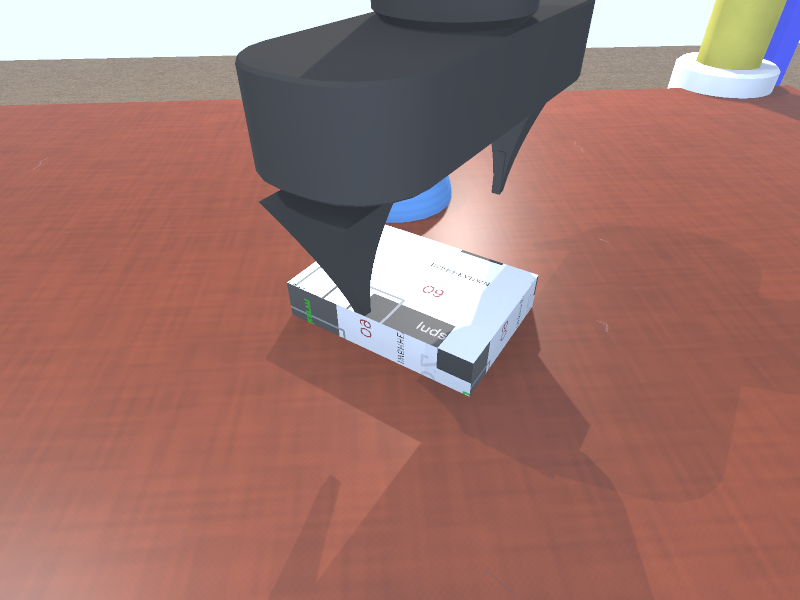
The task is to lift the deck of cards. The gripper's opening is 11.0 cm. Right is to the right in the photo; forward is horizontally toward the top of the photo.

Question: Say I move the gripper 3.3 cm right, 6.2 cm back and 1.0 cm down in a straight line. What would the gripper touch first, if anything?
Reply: Nothing
